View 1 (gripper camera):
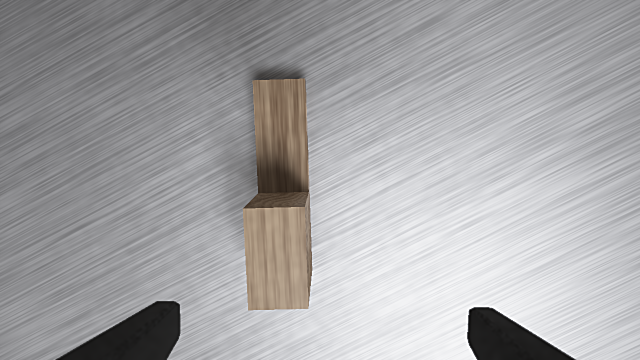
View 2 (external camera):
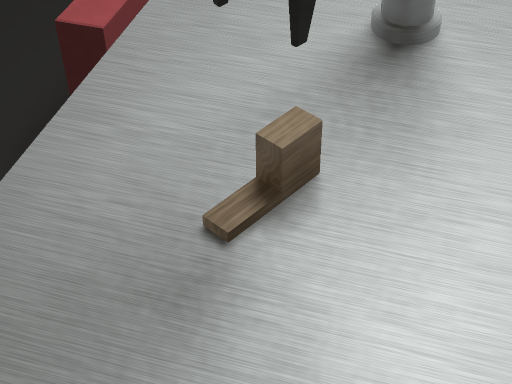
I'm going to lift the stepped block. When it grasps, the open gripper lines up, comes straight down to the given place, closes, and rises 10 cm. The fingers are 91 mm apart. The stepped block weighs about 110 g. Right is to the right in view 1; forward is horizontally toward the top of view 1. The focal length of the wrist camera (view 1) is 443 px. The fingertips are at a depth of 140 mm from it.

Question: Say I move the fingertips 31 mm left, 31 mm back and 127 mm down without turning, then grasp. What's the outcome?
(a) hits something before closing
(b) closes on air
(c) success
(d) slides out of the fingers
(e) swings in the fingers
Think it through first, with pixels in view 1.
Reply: Open fingertips: [200, 277] and [349, 279]
Their height above the table: 50 mm
Way in: clear.
The fingers overlap it by 19 mm from their tips.
Width at the pads: 34 mm
Once gripped, the pads press on it head-on.
Weight: about 110 g
Center of mass: [282, 220], 31 mm horizontally from the middle of where it's gripped
The pads can hold that.
Answer: c

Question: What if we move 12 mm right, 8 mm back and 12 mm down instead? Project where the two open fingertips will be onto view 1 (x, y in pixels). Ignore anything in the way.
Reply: [227, 326] and [491, 331]

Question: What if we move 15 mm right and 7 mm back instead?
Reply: [228, 339] and [515, 345]
